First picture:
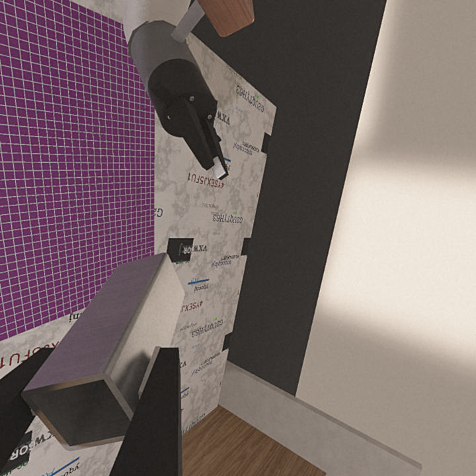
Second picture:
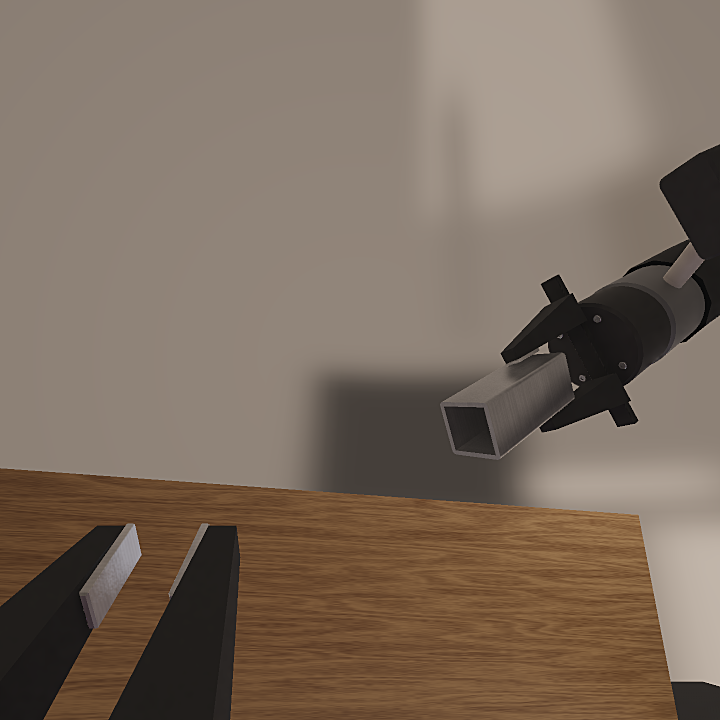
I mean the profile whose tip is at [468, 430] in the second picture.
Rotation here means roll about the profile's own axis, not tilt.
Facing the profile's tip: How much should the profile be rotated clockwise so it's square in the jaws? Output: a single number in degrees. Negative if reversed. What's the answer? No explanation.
-16
